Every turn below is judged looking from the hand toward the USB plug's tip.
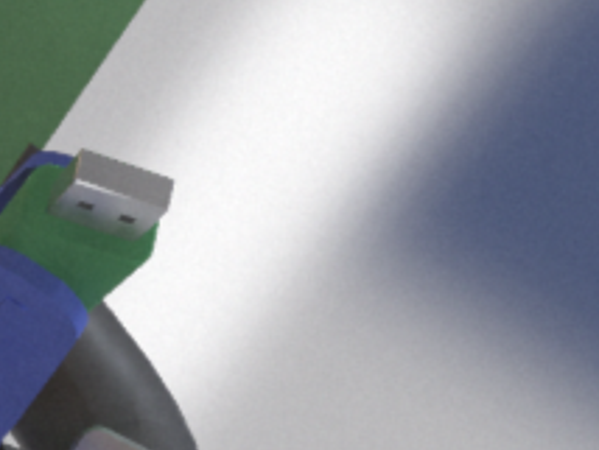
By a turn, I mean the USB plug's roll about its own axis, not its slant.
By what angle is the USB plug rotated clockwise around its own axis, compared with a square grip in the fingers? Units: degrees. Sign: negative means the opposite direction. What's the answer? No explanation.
18
